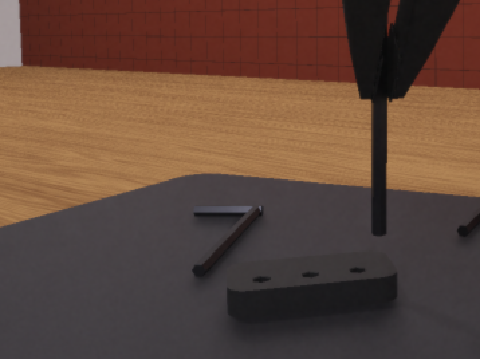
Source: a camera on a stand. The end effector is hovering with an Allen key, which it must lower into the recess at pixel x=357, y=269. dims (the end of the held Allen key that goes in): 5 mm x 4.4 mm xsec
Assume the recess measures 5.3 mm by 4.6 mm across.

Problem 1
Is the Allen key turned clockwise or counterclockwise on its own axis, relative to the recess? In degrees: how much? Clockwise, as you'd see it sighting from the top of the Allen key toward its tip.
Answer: Can't tell exactly from this view: probably between 25° clockwise and 14° counterclockwise. I'd look again from closer, or from another side.

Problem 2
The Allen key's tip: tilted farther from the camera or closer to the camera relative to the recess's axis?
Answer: farther

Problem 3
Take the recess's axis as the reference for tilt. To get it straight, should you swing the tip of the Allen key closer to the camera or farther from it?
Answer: closer

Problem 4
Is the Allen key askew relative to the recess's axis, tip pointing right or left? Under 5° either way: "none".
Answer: none

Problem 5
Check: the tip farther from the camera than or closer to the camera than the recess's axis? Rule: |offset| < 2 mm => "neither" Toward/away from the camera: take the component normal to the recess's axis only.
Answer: neither

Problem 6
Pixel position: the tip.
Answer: (379, 234)

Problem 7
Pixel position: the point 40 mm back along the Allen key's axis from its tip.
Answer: (379, 107)

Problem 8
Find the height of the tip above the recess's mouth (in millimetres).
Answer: 11 mm

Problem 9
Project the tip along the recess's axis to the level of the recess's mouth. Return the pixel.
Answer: (379, 268)
